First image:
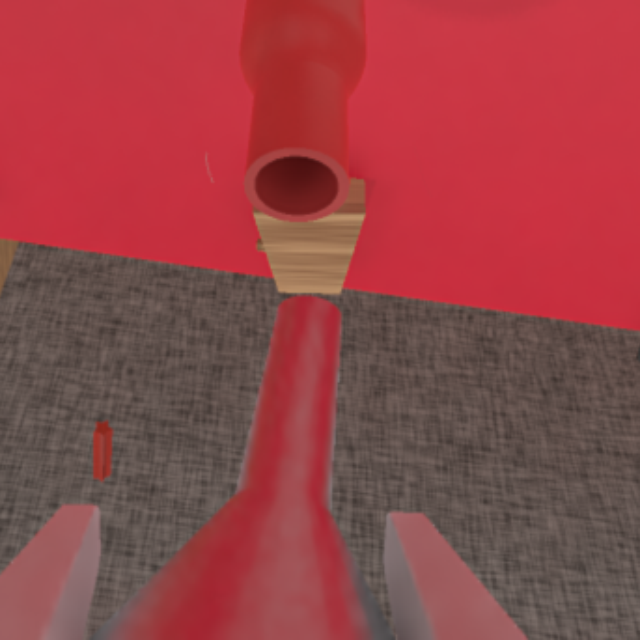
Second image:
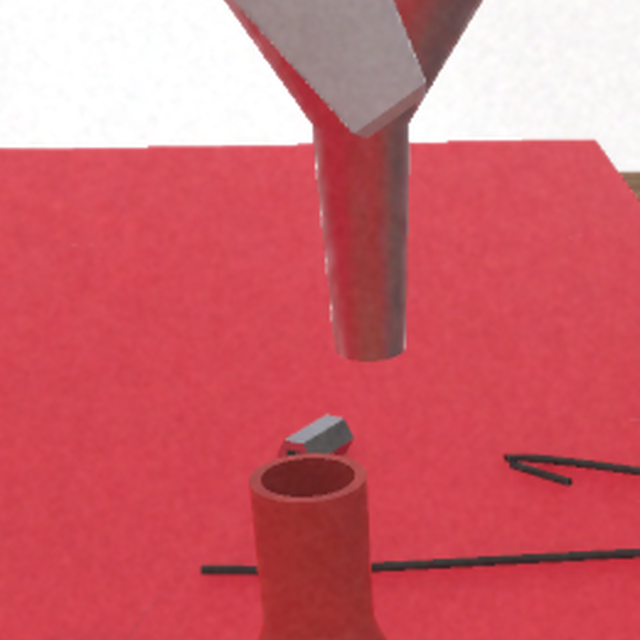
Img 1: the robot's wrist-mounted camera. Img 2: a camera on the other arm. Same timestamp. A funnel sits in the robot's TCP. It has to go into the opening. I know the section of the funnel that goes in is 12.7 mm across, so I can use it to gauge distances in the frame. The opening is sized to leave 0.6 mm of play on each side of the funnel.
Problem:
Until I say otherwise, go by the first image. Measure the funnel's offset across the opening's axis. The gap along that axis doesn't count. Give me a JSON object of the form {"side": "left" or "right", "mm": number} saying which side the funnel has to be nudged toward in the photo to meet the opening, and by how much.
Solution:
{"side": "left", "mm": 2.8}
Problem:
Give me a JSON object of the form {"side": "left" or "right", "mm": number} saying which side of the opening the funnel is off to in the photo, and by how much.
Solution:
{"side": "right", "mm": 2.8}
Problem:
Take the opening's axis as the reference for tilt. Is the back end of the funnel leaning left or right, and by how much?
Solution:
Left, 5°
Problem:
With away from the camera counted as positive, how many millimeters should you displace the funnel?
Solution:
-10.3 mm
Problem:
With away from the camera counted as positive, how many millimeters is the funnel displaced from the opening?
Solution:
10.3 mm
